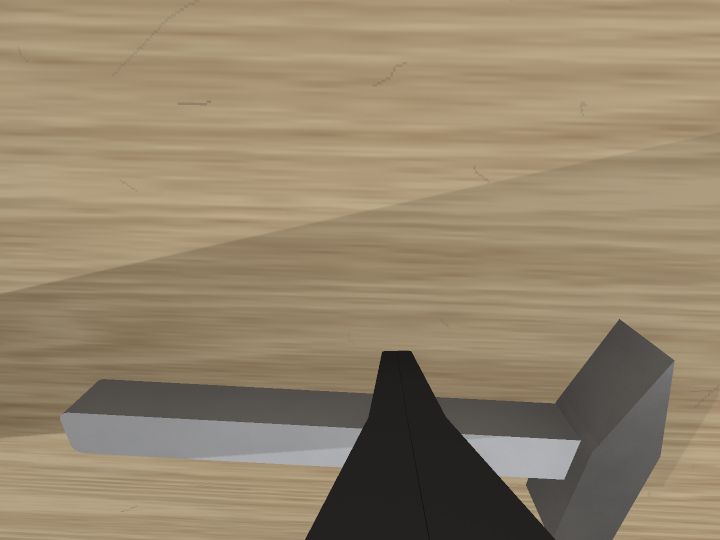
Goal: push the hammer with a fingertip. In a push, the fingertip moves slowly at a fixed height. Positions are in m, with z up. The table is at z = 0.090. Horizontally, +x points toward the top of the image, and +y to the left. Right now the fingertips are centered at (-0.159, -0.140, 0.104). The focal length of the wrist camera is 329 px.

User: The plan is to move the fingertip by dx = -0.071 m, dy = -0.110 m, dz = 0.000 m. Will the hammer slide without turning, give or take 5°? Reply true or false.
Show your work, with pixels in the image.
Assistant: The push goes from (396, 354) to (603, 471).
In the image, it goes mostly right.
The center of mass is at (557, 450).
The push's line passes through the center of mass.
Pushing right, through the center of mass, slides it with almost no turn.
Answer: true
